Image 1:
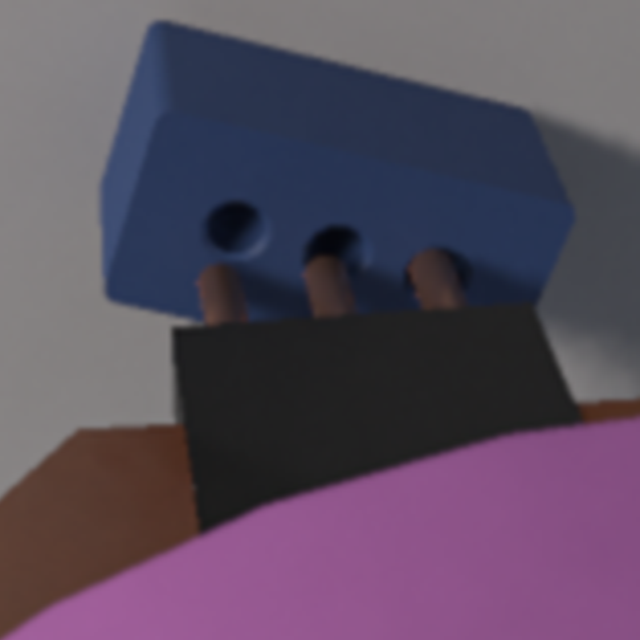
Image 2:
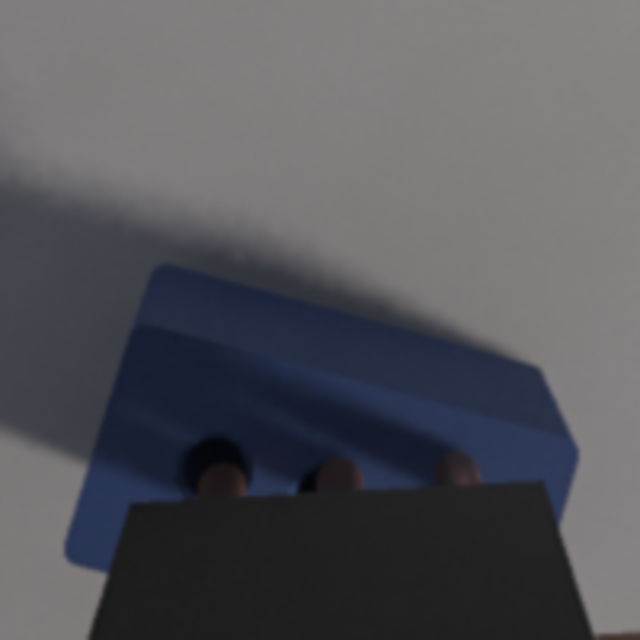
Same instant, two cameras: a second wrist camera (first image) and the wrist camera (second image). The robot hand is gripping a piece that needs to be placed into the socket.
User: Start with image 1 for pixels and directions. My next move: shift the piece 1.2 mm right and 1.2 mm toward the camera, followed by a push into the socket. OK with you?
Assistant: No. Twist the piece 18° clockwise, as seen from its back end. Then make that move, and guide it straight in.
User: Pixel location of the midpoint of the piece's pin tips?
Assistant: (325, 274)
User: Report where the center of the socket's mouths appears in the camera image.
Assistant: (337, 254)
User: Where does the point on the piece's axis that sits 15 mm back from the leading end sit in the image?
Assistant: (354, 382)
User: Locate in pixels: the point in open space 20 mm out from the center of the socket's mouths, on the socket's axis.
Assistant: (372, 402)
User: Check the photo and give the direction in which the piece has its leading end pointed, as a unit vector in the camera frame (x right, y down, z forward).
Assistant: [-0.05, -0.55, 0.83]
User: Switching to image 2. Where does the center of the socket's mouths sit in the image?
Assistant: (326, 500)
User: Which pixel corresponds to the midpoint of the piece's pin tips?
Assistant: (340, 480)
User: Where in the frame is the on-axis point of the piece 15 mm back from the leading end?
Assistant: (340, 579)
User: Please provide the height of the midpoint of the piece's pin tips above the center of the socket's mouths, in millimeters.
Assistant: 0.4 mm
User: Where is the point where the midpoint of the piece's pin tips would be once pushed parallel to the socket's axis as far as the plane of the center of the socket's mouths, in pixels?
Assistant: (340, 478)
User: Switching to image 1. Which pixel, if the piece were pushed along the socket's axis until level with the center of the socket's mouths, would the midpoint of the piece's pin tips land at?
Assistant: (324, 271)
